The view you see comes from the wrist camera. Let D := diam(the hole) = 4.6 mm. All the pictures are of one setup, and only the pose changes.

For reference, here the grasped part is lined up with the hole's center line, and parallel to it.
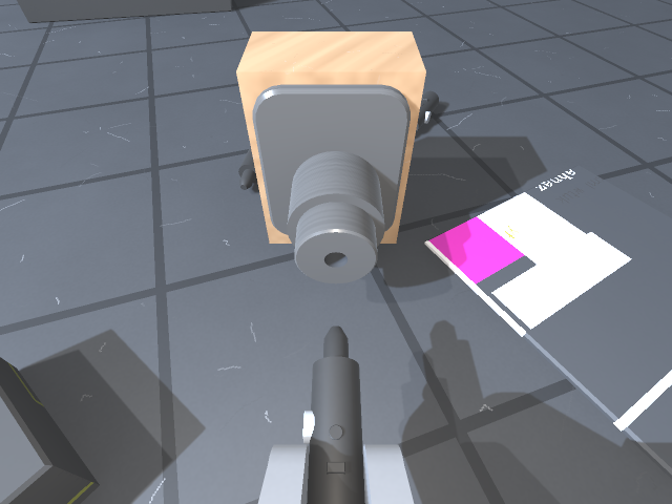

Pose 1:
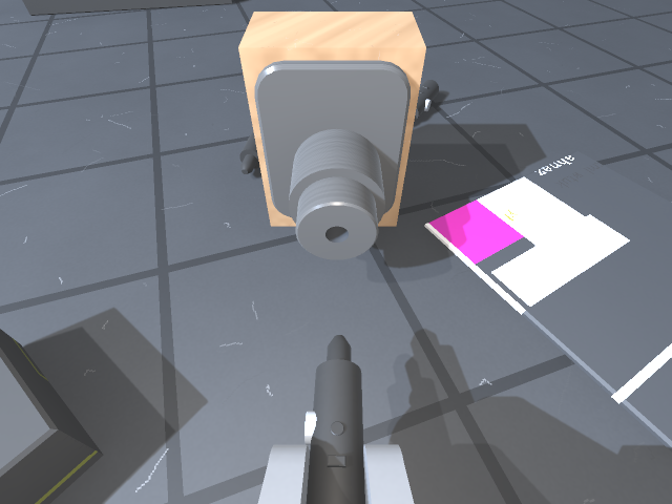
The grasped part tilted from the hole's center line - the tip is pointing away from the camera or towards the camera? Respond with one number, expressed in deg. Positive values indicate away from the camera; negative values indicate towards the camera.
8.6
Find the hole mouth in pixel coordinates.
(337, 234)
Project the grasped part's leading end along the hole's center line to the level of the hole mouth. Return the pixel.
(338, 253)
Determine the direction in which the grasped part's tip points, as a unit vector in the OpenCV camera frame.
[0.02, -0.64, 0.77]

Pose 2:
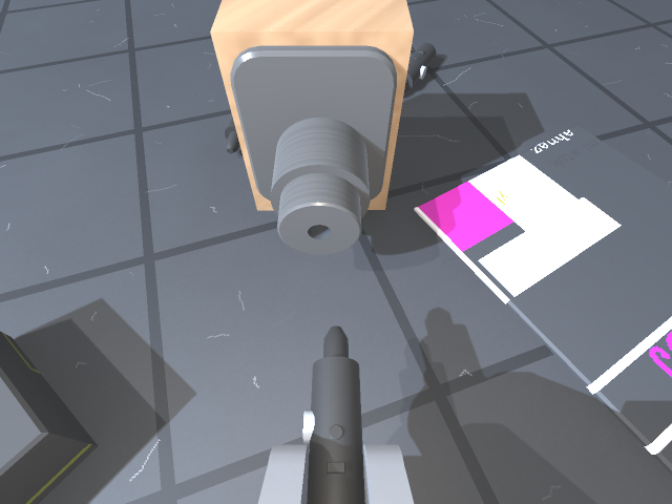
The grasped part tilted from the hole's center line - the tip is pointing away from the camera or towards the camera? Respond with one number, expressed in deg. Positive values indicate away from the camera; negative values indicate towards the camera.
6.9
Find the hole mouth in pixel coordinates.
(319, 232)
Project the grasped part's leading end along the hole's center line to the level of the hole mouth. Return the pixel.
(335, 237)
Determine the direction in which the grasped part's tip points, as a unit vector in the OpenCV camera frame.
[0.00, -0.75, 0.66]

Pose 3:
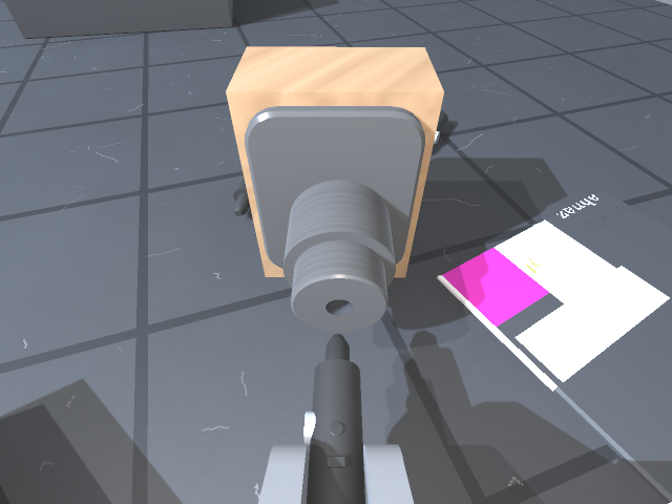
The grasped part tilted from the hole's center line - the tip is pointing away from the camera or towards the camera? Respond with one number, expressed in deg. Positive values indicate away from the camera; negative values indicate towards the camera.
5.7
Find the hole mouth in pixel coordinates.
(339, 307)
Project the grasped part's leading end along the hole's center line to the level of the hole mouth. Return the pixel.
(337, 325)
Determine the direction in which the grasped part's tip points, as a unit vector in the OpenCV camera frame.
[0.01, -0.66, 0.76]

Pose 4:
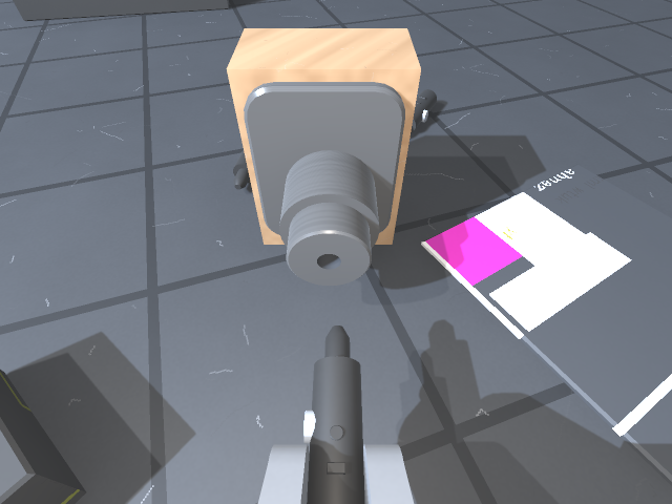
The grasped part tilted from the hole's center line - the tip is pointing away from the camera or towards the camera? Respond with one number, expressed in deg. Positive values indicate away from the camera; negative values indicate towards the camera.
-0.6
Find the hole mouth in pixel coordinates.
(329, 261)
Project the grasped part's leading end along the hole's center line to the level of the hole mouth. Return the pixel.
(337, 264)
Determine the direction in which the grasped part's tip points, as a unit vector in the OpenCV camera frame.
[0.01, -0.76, 0.65]

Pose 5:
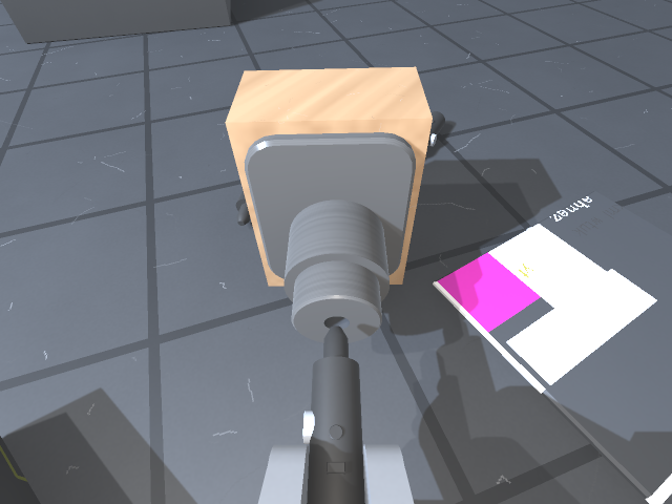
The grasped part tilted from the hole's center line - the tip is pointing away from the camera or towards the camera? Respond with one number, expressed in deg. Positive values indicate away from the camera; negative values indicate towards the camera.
0.0
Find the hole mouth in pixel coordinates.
(336, 323)
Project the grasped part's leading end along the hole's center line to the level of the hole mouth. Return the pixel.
(335, 314)
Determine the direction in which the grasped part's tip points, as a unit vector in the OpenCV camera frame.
[0.00, -0.75, 0.66]

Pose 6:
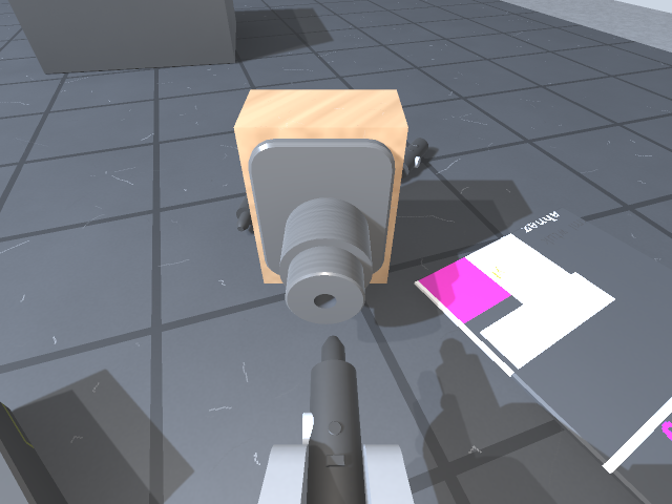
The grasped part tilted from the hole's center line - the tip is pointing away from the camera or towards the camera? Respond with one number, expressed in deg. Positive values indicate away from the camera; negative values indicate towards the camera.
4.0
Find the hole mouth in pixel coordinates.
(325, 301)
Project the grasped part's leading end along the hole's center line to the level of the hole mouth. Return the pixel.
(333, 289)
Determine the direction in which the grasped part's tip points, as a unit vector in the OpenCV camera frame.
[-0.02, -0.63, 0.77]

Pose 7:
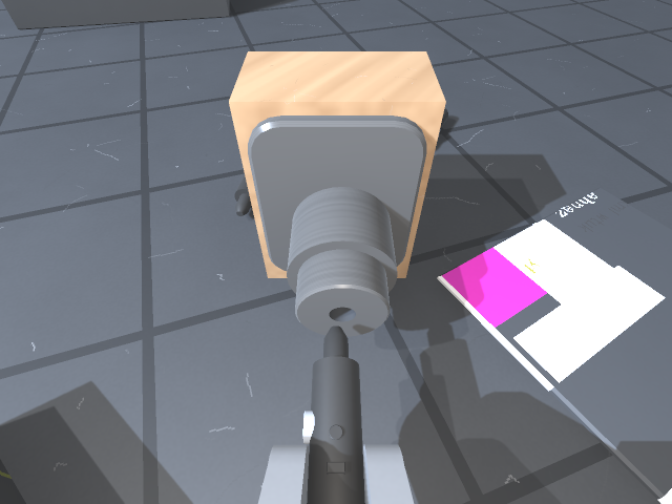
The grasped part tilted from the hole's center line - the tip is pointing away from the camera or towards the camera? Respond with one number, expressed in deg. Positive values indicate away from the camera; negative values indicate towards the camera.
0.0
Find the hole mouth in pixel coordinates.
(342, 314)
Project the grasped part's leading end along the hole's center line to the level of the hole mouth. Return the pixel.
(335, 316)
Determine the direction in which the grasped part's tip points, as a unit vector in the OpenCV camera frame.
[0.00, -0.75, 0.66]
